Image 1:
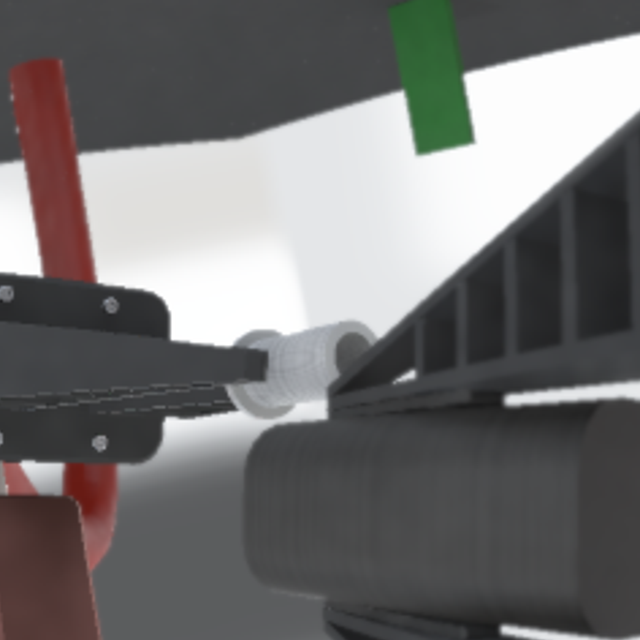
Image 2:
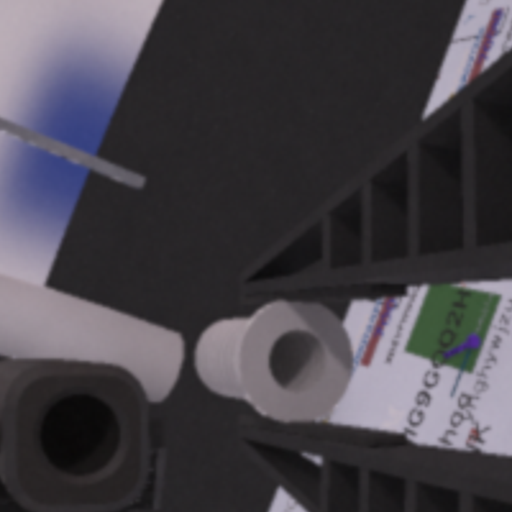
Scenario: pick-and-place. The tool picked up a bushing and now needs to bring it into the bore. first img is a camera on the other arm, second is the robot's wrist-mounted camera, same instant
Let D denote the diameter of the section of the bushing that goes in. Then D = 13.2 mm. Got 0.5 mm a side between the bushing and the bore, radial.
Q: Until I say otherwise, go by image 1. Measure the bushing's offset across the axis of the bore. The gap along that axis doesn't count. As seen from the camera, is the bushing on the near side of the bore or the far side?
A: far

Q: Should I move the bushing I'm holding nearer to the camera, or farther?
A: I should move it nearer.

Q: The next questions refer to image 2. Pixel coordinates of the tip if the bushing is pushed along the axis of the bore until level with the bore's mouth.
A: [220, 357]

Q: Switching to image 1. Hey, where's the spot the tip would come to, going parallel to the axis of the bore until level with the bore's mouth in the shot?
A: [377, 354]

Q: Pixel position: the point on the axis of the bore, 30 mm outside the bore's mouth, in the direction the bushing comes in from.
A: [211, 502]

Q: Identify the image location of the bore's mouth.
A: [310, 504]

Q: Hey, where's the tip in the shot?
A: [354, 358]

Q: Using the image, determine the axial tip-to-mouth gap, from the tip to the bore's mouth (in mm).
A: 5.8 mm

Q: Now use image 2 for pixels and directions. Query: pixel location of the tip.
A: [232, 357]

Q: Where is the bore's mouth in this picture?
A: [82, 435]

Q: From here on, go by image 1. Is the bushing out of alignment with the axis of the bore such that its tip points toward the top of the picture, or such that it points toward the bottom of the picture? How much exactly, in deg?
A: 0 degrees

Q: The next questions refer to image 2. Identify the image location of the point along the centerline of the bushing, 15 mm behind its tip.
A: [264, 359]

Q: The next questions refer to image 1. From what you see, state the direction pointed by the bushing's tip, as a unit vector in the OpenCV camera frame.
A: [0.64, 0.01, -0.77]

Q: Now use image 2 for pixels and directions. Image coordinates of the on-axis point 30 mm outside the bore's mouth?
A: [121, 457]
